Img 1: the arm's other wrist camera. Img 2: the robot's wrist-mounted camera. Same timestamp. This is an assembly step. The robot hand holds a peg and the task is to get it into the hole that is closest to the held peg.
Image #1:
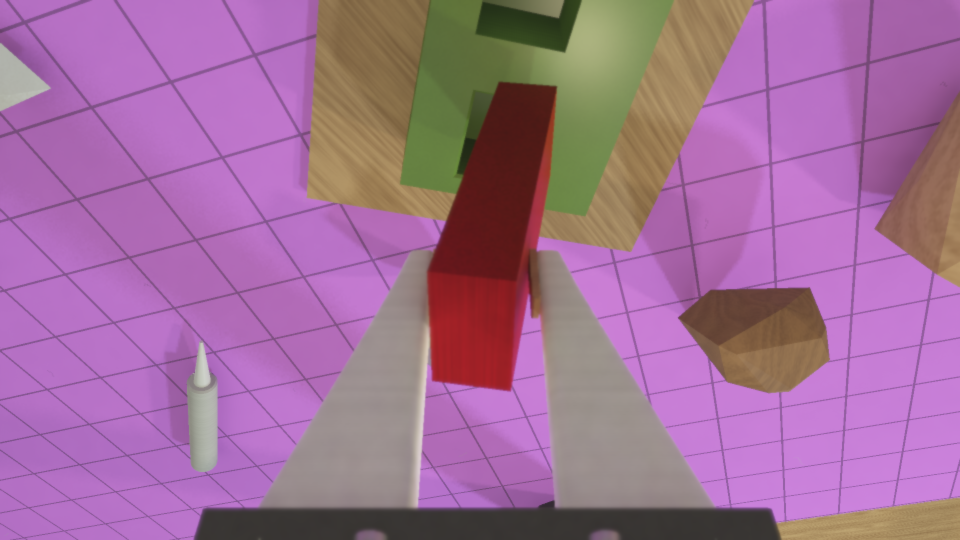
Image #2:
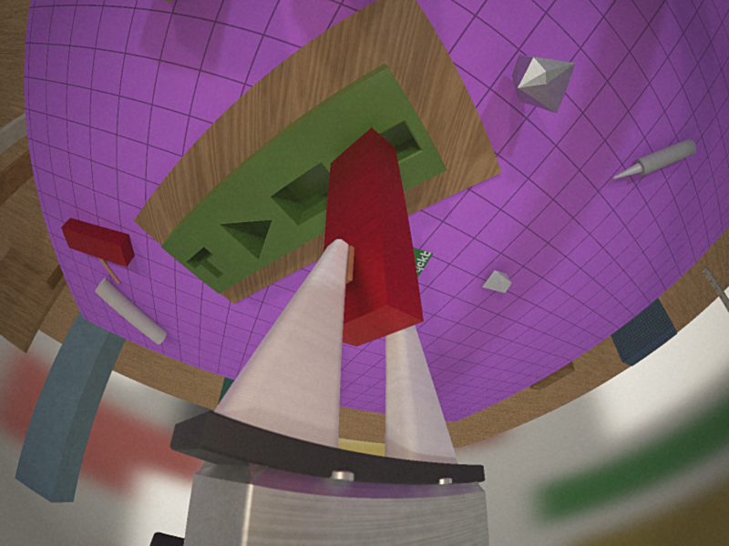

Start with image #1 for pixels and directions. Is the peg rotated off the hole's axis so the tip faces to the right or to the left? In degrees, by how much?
9° right

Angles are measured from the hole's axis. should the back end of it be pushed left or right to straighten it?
right

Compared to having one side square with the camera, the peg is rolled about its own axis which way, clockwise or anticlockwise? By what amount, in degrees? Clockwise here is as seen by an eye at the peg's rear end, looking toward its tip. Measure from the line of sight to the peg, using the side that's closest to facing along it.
11° anticlockwise

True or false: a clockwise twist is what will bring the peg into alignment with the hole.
True

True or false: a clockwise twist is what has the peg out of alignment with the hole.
False

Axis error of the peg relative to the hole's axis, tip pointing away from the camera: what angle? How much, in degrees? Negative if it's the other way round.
7

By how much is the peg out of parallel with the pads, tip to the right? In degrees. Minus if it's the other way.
10

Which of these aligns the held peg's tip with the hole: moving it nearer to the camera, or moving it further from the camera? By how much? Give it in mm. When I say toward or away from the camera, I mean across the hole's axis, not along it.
8.5 mm further

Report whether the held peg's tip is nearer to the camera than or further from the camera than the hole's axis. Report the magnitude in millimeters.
8.5 mm nearer

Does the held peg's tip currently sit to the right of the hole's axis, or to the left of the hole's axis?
right

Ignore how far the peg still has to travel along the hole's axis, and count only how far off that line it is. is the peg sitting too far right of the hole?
yes
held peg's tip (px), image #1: [525, 130]
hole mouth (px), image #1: [494, 141]
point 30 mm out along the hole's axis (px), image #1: [495, 197]
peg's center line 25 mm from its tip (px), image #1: [515, 169]
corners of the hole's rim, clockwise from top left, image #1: [475, 93], [535, 104], [510, 185], [456, 175]
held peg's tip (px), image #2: [362, 155]
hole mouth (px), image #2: [387, 150]
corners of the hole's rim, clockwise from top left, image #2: [353, 150], [404, 122], [421, 150], [371, 176]
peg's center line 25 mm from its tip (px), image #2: [363, 185]
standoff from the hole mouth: 8.0 mm
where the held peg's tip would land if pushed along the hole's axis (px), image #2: [362, 149]
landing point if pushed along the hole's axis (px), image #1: [524, 116]

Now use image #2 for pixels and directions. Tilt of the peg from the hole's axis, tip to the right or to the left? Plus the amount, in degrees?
2° left

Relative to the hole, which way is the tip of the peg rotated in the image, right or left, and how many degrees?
Left, 2 degrees
